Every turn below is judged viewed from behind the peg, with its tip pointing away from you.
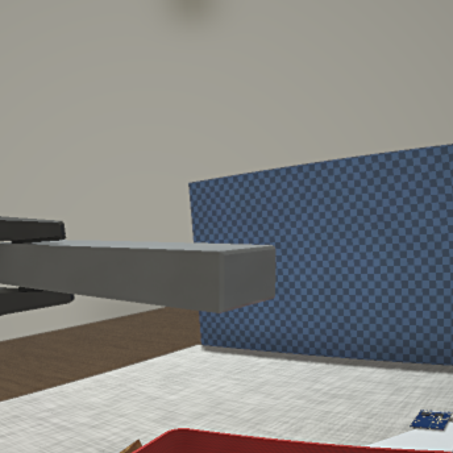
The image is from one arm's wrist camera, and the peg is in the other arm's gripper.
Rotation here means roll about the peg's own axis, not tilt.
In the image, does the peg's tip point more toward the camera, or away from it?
toward
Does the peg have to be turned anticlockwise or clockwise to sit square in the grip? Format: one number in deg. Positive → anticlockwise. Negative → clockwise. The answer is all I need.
-8
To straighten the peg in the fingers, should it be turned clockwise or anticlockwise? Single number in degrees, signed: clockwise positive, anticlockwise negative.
+8
